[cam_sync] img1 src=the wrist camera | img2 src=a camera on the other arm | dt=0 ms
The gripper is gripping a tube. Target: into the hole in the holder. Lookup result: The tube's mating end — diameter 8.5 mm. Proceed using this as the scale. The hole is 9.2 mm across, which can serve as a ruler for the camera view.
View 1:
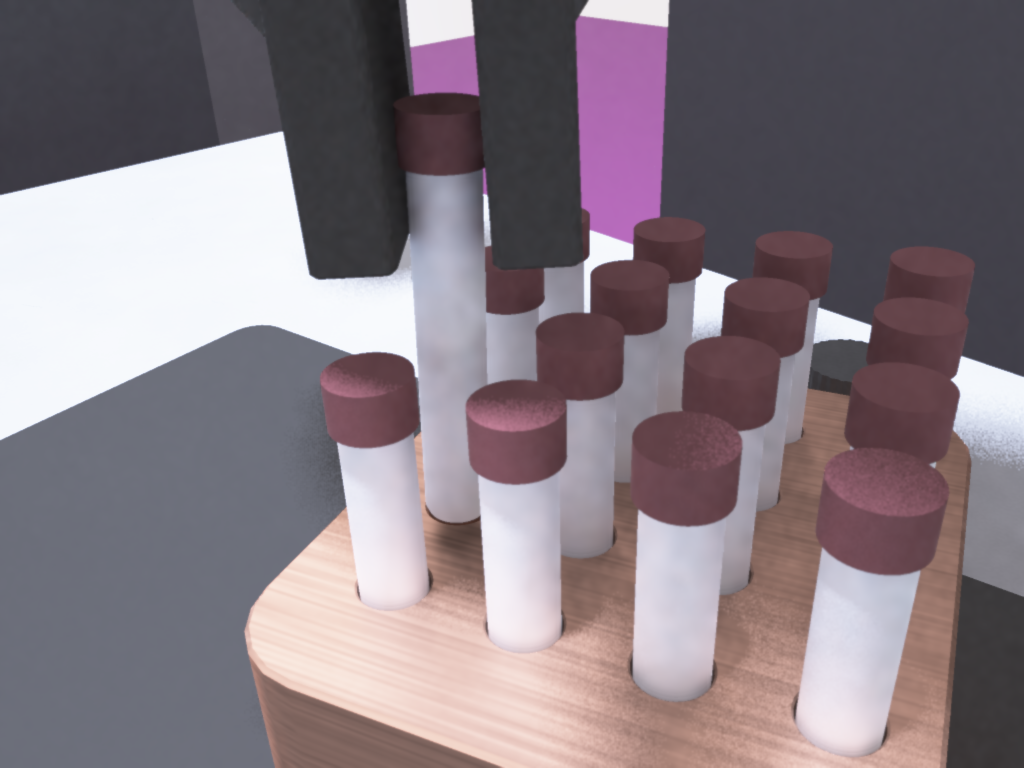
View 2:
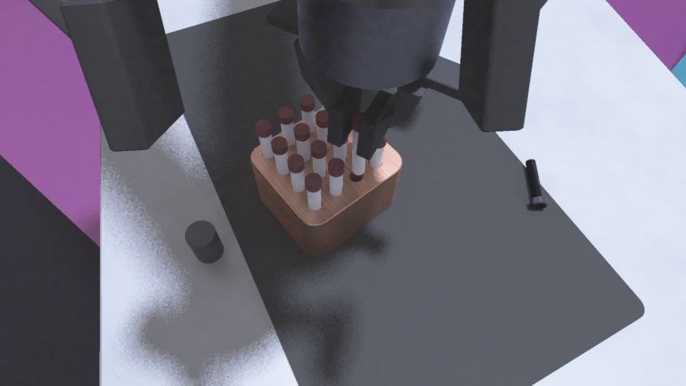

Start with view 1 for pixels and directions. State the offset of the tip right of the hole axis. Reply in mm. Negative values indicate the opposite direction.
-0.3

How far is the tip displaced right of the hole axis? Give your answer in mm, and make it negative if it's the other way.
-0.3

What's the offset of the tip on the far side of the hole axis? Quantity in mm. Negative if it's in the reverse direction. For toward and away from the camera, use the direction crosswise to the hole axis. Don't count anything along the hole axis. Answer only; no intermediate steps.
-3.3

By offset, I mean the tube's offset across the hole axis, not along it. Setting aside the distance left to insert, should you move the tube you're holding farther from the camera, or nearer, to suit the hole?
Farther

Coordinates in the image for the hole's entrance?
[460, 503]

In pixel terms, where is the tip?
[457, 504]

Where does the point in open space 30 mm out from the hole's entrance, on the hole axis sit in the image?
[445, 305]

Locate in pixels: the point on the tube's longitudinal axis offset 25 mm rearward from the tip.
[451, 337]

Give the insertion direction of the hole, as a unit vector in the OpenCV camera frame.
[0.04, 0.87, 0.49]

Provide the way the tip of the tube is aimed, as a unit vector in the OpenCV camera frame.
[0.00, 0.87, 0.49]

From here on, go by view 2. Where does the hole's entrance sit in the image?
[356, 176]

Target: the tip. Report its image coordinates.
[358, 170]

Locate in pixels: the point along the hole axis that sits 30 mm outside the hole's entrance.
[358, 149]

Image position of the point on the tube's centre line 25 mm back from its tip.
[359, 148]

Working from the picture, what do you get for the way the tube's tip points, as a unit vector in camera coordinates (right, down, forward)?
[0.01, 0.53, 0.85]

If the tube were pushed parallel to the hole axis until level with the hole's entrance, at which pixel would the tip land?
[358, 172]

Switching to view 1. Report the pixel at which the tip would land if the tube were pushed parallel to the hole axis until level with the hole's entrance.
[458, 518]

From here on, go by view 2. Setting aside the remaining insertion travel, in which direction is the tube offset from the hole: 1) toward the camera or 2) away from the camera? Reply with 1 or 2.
2

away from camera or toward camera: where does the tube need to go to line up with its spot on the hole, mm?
toward camera, 3.1 mm
